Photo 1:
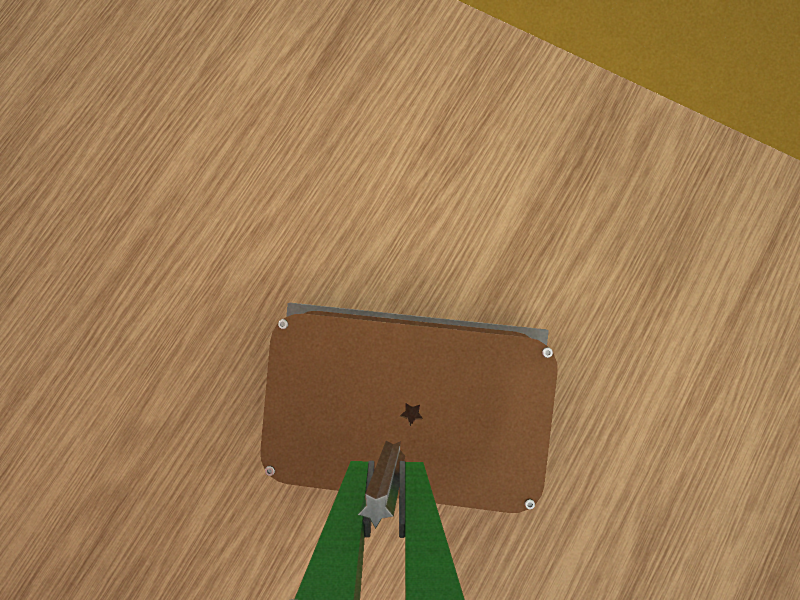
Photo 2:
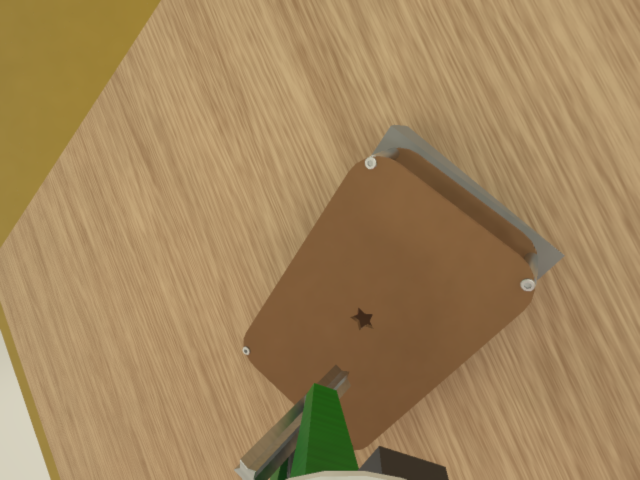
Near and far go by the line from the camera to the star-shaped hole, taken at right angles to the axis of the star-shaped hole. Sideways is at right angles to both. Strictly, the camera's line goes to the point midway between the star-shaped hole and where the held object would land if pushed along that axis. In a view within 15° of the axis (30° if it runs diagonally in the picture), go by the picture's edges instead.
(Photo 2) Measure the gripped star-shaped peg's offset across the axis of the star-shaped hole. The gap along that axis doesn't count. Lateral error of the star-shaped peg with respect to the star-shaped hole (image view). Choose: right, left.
Right

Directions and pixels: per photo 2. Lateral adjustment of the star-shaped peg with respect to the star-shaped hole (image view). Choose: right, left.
Left

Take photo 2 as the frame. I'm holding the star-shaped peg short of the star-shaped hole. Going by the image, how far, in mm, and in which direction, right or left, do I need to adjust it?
6.6 mm, left

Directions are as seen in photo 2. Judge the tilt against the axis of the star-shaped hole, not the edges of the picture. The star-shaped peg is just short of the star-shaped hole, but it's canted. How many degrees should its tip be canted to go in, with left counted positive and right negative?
+5°

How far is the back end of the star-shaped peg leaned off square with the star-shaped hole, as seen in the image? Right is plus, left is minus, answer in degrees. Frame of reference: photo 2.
-5°

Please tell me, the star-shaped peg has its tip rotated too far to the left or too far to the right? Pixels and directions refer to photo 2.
Too far to the right.

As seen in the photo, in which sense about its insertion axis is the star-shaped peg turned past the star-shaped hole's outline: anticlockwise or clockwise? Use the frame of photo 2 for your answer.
anticlockwise

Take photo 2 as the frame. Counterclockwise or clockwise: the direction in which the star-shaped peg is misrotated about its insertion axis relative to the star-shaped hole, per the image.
counterclockwise

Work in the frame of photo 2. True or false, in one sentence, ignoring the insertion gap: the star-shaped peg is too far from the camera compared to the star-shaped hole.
True, it is too far from the camera.

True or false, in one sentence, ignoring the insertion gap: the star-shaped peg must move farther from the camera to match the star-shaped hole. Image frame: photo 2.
False, it must not move farther from the camera.

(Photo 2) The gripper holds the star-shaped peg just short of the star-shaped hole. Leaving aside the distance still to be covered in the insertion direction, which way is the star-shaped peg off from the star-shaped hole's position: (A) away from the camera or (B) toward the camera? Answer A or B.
A
